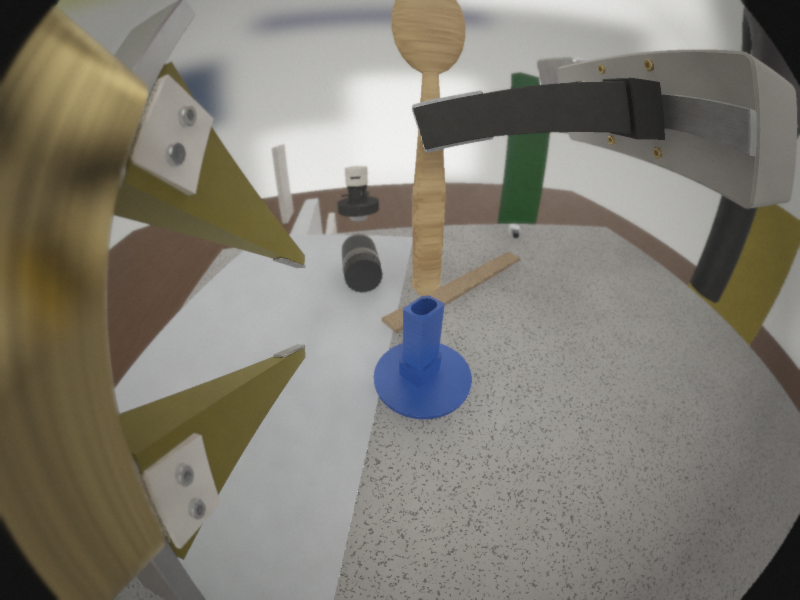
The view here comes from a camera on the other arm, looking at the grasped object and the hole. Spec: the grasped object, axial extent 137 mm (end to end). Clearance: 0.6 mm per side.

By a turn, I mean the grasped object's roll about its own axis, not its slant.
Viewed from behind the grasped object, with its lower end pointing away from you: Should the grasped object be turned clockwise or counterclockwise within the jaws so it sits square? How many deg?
14° clockwise
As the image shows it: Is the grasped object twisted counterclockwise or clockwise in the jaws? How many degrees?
14° counterclockwise
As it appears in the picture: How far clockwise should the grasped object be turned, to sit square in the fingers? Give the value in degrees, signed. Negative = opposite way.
14
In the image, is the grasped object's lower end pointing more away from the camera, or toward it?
Away
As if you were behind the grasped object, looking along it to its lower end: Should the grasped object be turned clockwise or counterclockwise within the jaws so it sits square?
Clockwise
